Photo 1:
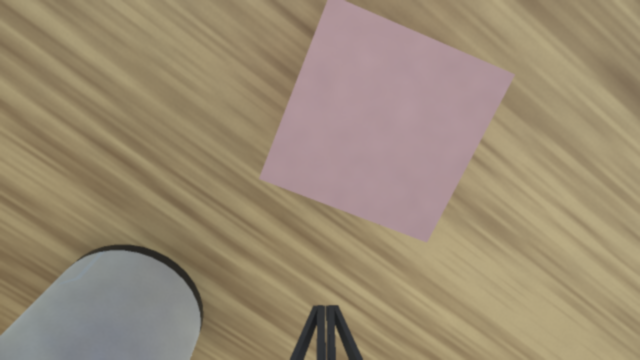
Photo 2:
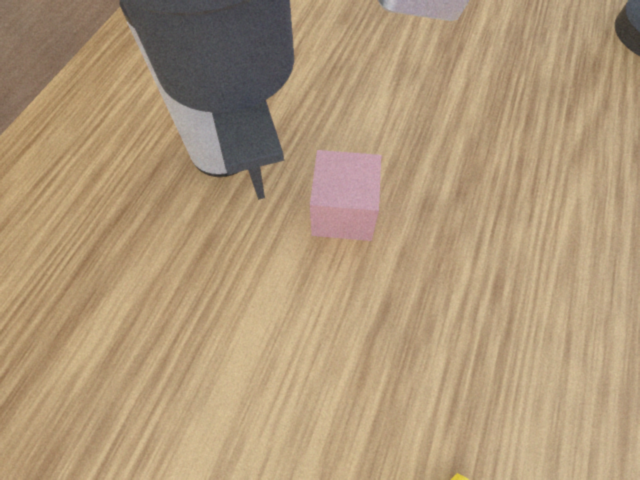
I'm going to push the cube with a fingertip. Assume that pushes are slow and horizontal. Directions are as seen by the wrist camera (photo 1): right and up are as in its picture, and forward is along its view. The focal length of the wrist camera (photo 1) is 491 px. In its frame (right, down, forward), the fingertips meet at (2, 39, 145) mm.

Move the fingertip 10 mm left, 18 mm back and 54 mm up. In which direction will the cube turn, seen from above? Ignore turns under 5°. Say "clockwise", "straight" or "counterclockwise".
clockwise

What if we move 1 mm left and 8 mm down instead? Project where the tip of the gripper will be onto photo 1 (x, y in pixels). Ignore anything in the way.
(323, 340)

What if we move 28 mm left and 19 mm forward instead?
(241, 296)

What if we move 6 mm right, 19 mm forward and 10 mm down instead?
(342, 327)

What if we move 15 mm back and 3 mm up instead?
(326, 316)

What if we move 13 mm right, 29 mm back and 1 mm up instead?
(382, 343)

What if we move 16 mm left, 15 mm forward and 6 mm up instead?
(275, 281)
